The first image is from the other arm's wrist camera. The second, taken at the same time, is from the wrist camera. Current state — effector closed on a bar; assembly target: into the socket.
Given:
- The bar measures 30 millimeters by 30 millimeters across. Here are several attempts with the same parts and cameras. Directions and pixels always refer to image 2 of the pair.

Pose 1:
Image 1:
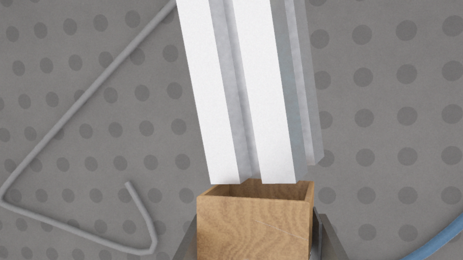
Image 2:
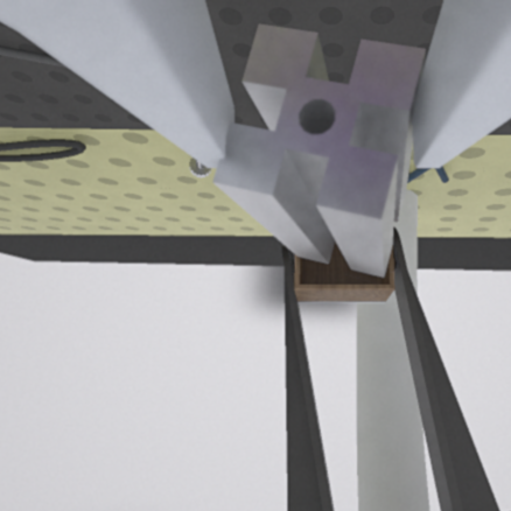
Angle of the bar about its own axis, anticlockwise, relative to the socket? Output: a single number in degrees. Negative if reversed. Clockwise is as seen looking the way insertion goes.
-16
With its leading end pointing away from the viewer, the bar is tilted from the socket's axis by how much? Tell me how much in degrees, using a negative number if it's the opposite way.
9
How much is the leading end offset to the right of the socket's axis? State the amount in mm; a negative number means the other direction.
1.4
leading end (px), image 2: [351, 223]
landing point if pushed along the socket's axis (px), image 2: [350, 229]

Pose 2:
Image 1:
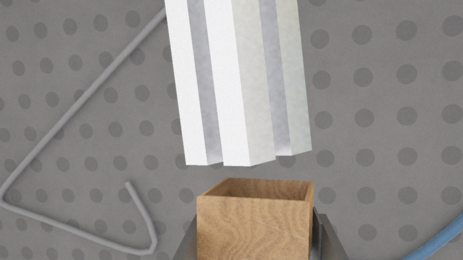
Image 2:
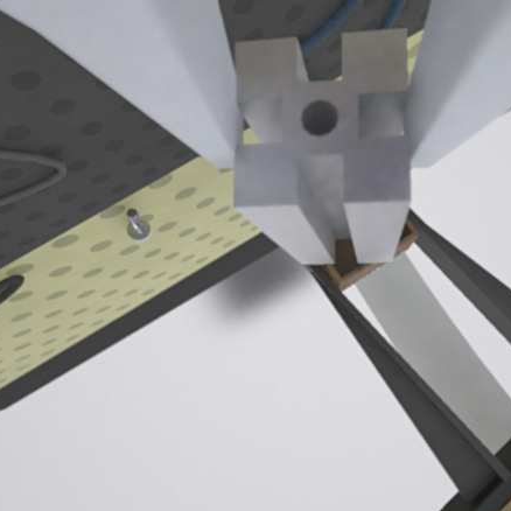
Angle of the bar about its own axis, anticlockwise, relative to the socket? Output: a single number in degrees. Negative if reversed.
-33
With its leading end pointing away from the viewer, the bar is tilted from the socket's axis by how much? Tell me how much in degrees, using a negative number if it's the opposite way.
5
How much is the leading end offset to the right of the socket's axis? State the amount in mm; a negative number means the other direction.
-2.8
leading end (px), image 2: [346, 219]
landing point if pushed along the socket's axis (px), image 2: [344, 228]

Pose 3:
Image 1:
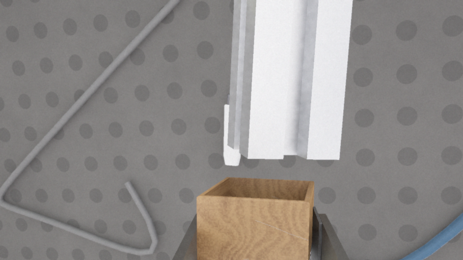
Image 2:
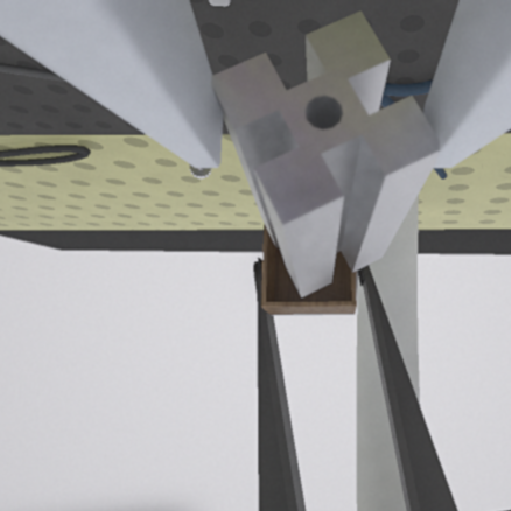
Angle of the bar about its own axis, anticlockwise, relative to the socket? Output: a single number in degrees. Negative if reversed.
27
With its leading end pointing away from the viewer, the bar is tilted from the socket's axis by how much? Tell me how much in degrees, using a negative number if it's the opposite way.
2
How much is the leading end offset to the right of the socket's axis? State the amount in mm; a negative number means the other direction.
5.8
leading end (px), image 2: [321, 238]
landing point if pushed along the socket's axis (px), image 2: [323, 248]

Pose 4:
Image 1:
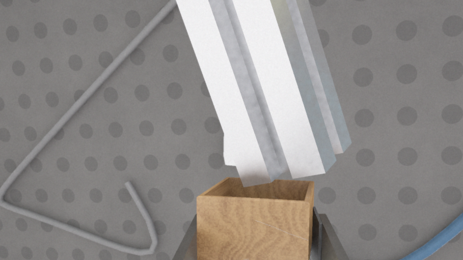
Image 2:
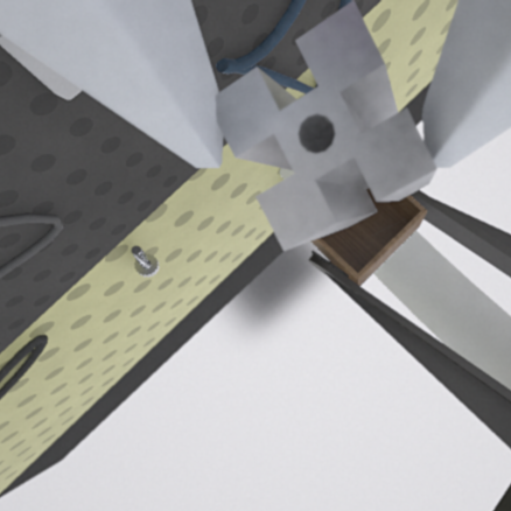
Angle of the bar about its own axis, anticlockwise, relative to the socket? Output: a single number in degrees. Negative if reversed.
-19
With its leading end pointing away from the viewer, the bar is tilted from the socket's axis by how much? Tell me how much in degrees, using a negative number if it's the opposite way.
19
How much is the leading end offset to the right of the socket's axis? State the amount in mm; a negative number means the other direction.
3.2
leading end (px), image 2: [367, 165]
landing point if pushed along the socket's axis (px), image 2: [367, 174]

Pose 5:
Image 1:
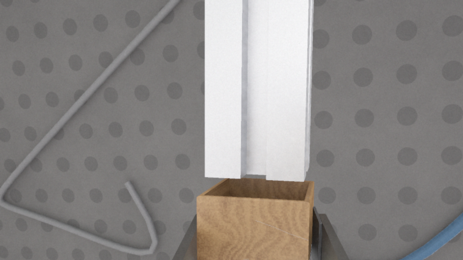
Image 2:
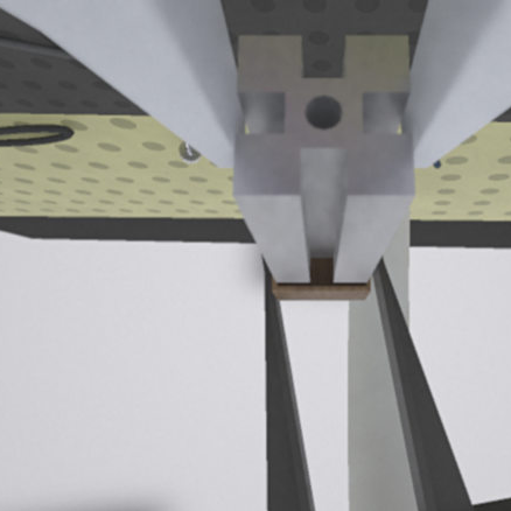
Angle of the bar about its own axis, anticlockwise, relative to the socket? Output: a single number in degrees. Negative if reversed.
0
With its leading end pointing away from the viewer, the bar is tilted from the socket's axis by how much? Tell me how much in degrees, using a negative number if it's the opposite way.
0
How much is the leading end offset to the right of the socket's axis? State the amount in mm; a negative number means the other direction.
0.0
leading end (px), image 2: [321, 238]
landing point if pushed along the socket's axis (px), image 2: [321, 243]

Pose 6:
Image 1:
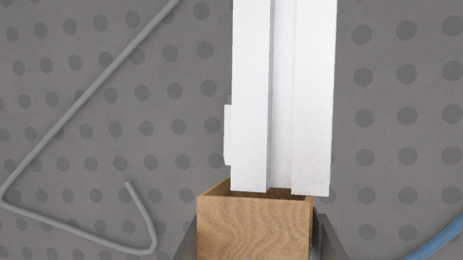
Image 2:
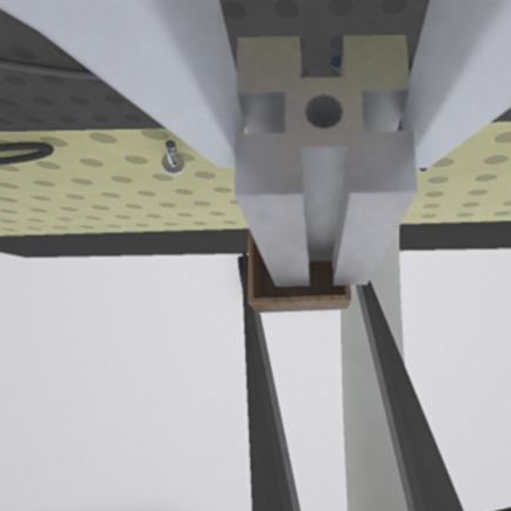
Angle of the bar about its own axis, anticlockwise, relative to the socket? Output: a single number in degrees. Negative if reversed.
-1
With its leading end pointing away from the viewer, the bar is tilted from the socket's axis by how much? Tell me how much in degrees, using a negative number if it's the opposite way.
0
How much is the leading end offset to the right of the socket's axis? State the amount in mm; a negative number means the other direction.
7.6
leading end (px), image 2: [320, 241]
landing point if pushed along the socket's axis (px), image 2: [320, 242]
